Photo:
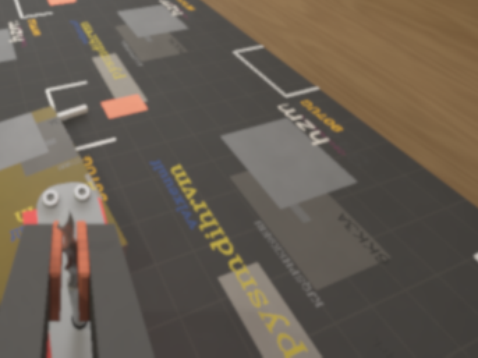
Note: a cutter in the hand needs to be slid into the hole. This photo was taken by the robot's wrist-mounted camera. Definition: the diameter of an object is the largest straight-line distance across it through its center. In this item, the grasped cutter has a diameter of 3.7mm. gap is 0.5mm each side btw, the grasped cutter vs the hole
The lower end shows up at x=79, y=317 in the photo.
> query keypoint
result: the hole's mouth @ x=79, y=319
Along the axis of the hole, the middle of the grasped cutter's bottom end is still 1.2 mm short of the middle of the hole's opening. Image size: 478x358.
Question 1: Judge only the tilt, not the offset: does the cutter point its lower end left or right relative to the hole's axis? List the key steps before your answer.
Lower end at x=79, y=317
50 mm back along its center line: x=65, y=227
If it were straight, that would be at x=83, y=222
The difference has a component of 17.7 px left
At about 4.97 px/mm, that's 17.7 / 4.97 = 3.6 mm
Its top leans asin(3.6 / 50) = 4° that way, so its lower end points right
Final answer: Right

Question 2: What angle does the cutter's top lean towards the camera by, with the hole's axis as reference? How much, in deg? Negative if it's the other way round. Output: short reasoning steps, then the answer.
If it were straight, the cutter would be seen about 17° from end-on
It's seen about 16° from end-on
Its top leans 17 - 16 = 1° closer to the camera, so its lower end points farther from the camera
Final answer: 1

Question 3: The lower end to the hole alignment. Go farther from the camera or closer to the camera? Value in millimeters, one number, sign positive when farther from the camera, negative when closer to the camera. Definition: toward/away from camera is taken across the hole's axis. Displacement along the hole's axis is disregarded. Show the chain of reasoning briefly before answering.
Lower end at x=79, y=317, hole at x=79, y=319
Gap along the axis ≈ 1.2 mm
Pushed straight in, it lands at x=79, y=319
Its miss has a component of 0.2 px closer to the camera
Scale that way ≈ 4.49 px/mm
Offset = 0.2 / 4.49 = 0.0 mm
Final answer: 0.0
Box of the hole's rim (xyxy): [71, 308, 88, 329]
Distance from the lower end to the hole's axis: 0.1 mm
